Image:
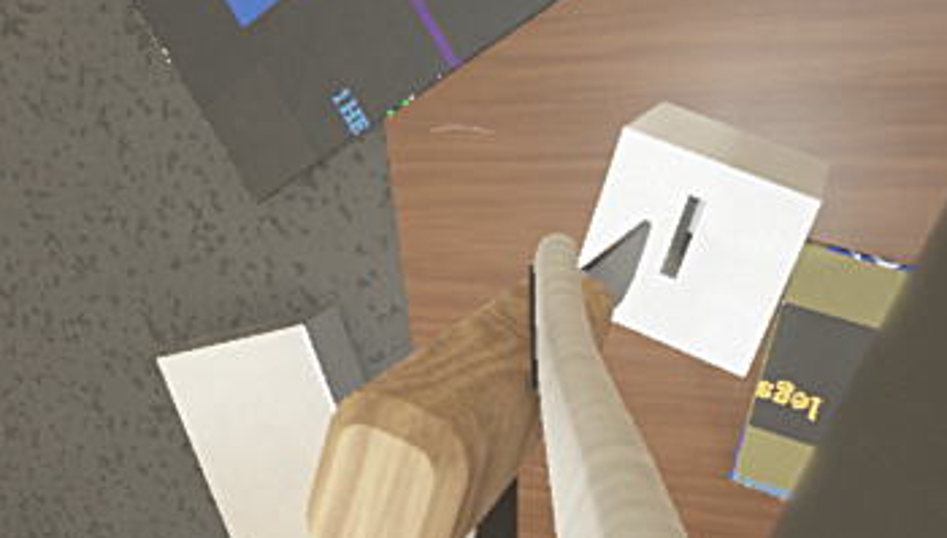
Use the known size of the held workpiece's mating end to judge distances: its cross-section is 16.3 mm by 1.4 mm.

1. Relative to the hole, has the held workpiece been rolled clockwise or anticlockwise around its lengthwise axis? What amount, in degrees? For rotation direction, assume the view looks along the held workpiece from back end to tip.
2° anticlockwise

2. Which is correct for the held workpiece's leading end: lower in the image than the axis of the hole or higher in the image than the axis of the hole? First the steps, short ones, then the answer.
Tip at (642, 252), hole at (682, 237)
Gap along the axis ≈ 16.7 mm
Pushed straight in, it lands at (660, 229)
Its miss has a component of 6.3 px toward the top of the picture
Scale that way ≈ 4.59 px/mm
Offset = 6.3 / 4.59 = 1.4 mm
So: Higher

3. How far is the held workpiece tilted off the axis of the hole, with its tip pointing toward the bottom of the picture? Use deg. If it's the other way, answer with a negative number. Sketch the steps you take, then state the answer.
Tip at (642, 252)
50 mm back along its center line: (575, 315)
If it were straight, that would be at (560, 355)
The difference has a component of 40.6 px toward the top of the picture
At about 6.49 px/mm, that's 40.6 / 6.49 = 6.3 mm
Its back end leans asin(6.3 / 50) = 7° that way, so its tip points toward the bottom of the picture
So: 7
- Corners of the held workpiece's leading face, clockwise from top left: (649, 227), (652, 228), (635, 278), (631, 276)
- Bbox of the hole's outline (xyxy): [658, 193, 707, 280]
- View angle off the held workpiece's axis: 15°
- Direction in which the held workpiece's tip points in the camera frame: [0.31, -0.15, 0.94]
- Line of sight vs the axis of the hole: 20°
